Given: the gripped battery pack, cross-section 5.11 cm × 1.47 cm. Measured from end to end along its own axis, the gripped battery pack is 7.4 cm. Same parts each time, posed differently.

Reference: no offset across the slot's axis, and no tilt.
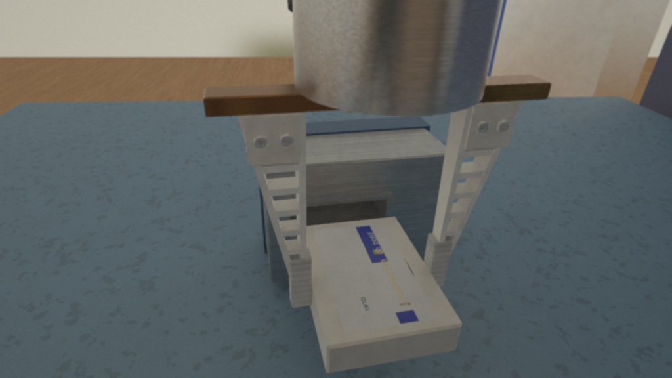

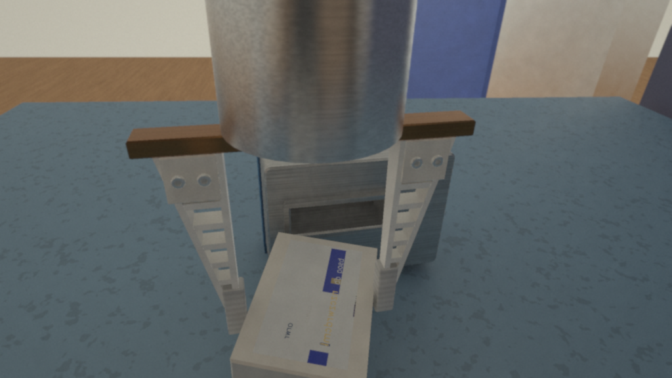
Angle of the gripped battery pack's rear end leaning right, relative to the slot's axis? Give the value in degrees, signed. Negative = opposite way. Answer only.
-21

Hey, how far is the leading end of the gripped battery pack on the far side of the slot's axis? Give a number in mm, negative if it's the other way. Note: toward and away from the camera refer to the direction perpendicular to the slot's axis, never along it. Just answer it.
+5.7

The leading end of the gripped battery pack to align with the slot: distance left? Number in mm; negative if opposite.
-12.4

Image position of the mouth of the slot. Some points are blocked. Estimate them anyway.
[339, 218]

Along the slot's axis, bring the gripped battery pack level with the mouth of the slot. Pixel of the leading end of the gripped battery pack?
[321, 233]

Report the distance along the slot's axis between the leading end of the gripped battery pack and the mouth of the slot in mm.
13.8 mm

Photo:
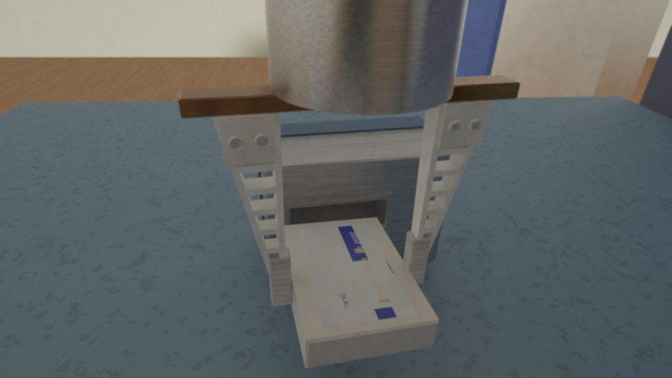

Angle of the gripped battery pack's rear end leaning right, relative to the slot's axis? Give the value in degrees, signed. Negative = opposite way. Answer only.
+1

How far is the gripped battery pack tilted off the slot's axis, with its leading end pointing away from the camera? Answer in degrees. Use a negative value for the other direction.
0

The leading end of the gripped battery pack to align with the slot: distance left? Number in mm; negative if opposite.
-8.5

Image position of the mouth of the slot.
[339, 218]

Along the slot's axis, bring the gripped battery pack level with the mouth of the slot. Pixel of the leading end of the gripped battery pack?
[324, 222]

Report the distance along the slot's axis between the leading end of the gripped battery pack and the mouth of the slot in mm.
9.3 mm

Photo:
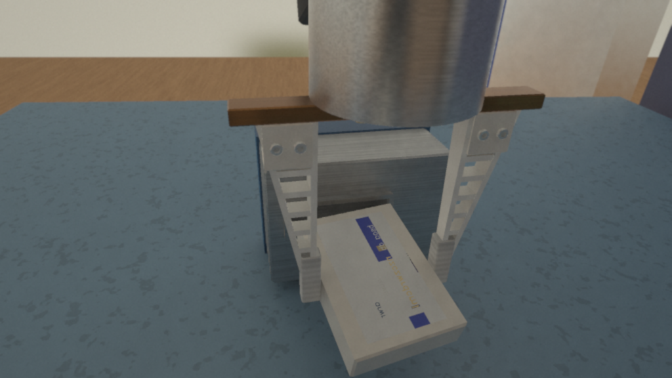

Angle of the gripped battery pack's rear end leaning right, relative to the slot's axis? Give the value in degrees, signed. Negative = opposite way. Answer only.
+3

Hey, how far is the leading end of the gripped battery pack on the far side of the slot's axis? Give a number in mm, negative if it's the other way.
-2.5

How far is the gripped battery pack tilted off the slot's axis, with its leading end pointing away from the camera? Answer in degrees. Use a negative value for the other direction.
-16

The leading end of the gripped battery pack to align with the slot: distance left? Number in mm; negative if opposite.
+1.1

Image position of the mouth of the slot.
[339, 218]

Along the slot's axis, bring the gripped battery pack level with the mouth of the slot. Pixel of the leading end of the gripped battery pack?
[340, 213]

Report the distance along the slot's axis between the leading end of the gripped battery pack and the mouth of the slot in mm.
7.2 mm

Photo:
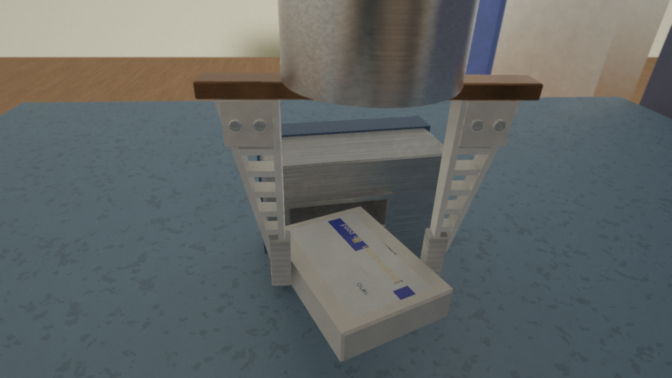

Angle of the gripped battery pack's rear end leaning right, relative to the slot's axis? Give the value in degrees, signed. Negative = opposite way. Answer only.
+15

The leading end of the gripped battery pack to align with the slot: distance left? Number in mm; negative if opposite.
-13.4

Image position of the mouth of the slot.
[339, 218]

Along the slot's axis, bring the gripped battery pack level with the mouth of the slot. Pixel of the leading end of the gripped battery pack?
[314, 221]

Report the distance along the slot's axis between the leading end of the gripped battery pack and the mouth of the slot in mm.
6.9 mm

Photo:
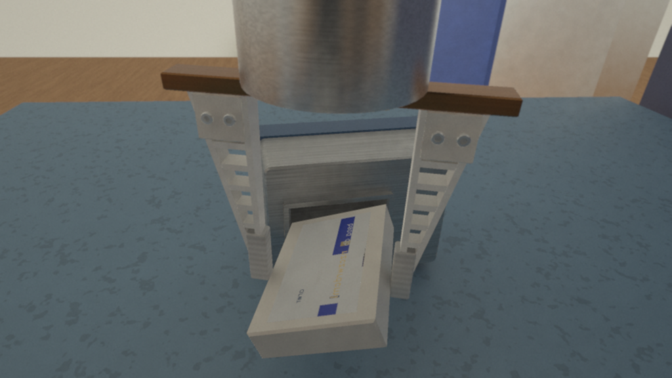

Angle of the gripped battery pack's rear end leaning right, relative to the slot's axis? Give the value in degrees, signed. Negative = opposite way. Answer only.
-21

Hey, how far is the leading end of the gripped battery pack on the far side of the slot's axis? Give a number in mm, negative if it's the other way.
-2.8

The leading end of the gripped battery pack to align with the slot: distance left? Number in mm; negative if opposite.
-0.2

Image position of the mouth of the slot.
[339, 218]

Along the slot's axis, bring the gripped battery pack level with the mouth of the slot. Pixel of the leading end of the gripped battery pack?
[338, 214]

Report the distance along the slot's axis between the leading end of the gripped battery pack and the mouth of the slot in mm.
9.6 mm

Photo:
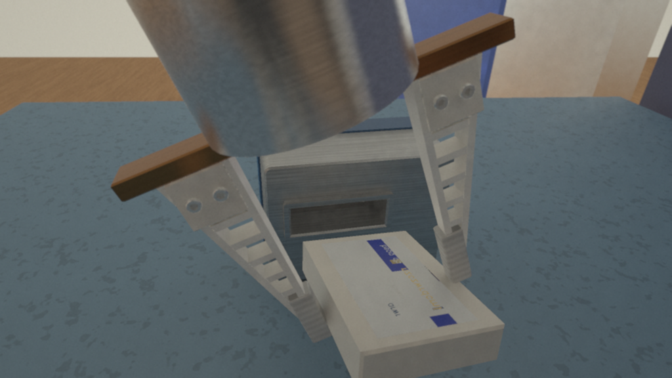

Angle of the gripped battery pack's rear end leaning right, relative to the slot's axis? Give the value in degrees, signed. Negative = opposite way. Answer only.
+8

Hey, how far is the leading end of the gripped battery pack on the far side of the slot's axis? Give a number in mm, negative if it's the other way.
-2.5

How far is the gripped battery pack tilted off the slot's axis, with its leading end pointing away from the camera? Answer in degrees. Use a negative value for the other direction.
+7

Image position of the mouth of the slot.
[339, 218]

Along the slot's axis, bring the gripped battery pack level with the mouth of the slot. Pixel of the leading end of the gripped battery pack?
[339, 214]

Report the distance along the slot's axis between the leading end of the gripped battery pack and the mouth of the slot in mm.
30.8 mm

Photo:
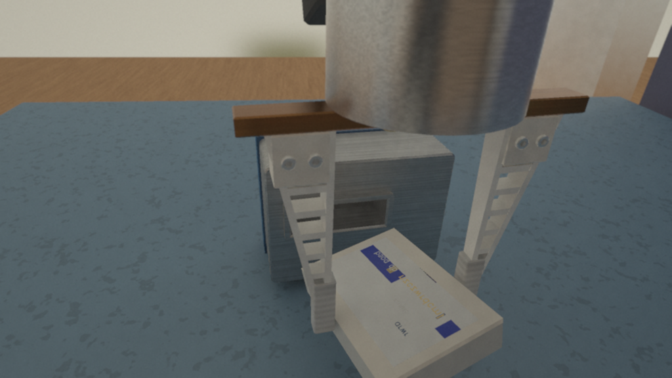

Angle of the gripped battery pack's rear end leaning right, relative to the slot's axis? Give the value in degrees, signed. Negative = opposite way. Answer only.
+13

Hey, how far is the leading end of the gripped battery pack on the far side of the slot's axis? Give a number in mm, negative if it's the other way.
+5.6

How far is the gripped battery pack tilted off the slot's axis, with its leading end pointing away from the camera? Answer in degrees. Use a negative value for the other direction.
+1

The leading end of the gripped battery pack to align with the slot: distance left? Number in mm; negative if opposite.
-2.8

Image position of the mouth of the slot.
[339, 218]

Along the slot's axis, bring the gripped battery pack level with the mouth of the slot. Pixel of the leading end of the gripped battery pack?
[338, 227]

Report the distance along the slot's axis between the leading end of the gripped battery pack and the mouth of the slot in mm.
26.7 mm
